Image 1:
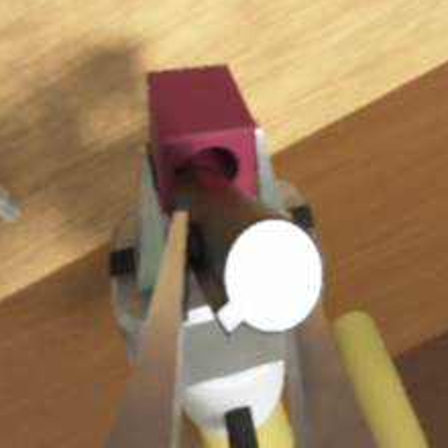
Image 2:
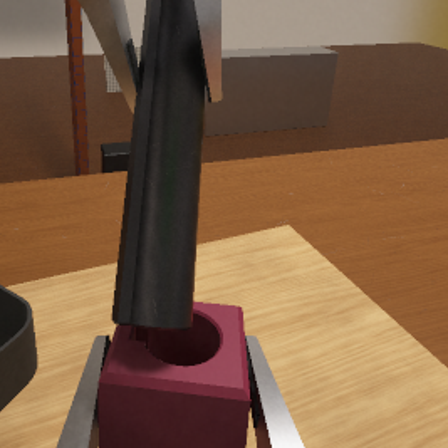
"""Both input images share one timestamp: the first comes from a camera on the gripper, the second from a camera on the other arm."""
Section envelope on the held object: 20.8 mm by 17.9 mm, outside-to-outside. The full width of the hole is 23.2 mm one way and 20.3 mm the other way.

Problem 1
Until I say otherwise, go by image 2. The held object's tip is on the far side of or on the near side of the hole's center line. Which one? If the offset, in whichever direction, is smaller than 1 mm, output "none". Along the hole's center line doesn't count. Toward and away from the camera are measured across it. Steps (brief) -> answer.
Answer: Image 2: tip at [157, 325], hole at [182, 334]
Image 1: tip at [196, 191], hole at [211, 172]
Let g be the gap along the axis, d the offset away from image 2's camera, and s the offset to the right in image 2
s ≈ -6.6 mm
In image 2 it looks 1.5 mm out along the axis: 0.76 g + 0.64 d + 0.02 s = 1.5
In image 1 it looks 4.4 mm out along the axis: 0.65 g - 0.75 d + 0.13 s = 4.4
Solving: g = 4.7 mm, d = -3.0 mm
=> Near side
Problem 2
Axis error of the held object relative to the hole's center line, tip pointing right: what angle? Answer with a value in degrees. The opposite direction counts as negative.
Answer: -2
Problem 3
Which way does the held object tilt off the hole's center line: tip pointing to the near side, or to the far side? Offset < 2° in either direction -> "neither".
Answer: Near side
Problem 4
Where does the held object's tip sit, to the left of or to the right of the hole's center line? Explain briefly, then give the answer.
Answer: Tip at [157, 325], hole at [182, 334]
Gap along the axis ≈ 4.6 mm
Pushed straight in, it lands at [156, 340]
Its miss has a component of 25.2 px left
Scale that way ≈ 3.81 px/mm
Offset = 25.2 / 3.81 = 6.6 mm
=> Left
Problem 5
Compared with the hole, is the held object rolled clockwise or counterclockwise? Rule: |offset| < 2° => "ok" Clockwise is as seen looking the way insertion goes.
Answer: Counterclockwise
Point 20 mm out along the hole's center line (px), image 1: [223, 213]
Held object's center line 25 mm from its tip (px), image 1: [207, 203]
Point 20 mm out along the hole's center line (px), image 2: [185, 267]
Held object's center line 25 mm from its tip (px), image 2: [165, 226]
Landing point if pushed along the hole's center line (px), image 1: [193, 182]
